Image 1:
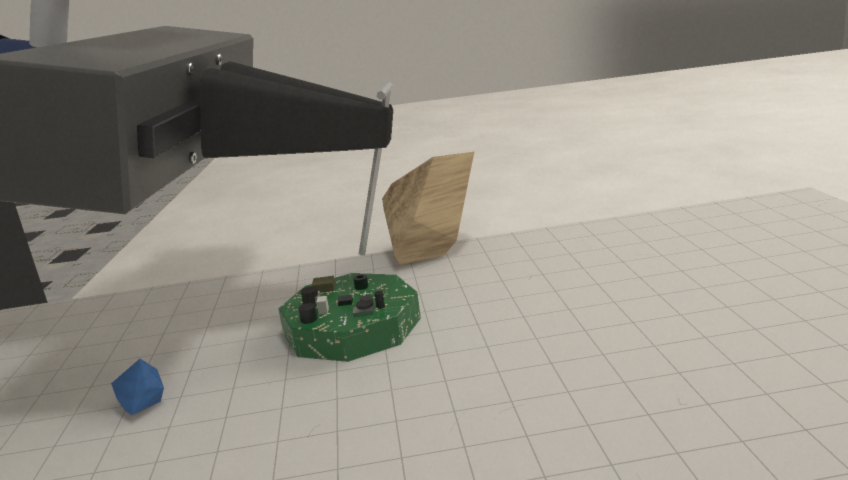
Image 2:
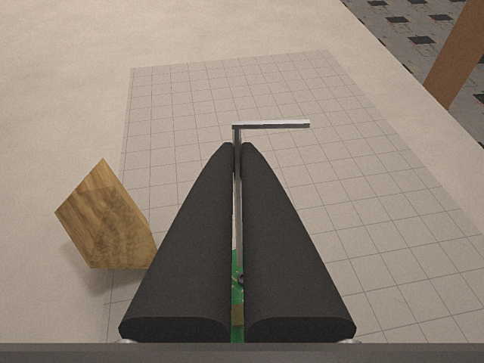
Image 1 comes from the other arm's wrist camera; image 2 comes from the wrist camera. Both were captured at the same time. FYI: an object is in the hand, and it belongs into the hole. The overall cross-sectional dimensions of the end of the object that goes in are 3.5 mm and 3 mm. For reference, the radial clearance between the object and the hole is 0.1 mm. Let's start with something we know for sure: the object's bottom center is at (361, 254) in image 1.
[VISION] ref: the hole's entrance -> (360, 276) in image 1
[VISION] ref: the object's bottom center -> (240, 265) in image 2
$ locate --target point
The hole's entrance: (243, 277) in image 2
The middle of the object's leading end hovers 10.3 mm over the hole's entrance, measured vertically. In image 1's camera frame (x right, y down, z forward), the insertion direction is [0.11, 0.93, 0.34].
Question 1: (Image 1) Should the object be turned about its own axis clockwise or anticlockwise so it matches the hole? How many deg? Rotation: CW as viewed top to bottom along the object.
Hard to tell from this view: probably between 13° clockwise and 23° anticlockwise. I'd look again from closer, or from another side.
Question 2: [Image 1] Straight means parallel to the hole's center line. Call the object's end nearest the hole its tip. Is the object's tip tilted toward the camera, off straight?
No.
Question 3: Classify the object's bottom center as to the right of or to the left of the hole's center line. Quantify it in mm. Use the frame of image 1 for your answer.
2 mm right
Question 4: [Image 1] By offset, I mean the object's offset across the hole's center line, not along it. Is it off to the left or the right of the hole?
right
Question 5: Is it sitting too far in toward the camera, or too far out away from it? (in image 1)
Too far out away from it
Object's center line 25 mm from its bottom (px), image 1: (369, 202)
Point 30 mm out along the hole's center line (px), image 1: (350, 215)
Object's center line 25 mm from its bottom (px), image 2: (239, 228)
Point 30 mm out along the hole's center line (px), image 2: (243, 251)
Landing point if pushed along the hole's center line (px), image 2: (240, 273)
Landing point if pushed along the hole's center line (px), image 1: (365, 275)
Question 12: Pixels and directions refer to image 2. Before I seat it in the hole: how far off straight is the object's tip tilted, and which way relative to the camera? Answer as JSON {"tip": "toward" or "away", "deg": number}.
{"tip": "toward", "deg": 17}
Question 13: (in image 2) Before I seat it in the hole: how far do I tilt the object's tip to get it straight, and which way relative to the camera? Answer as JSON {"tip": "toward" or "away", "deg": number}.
{"tip": "away", "deg": 17}
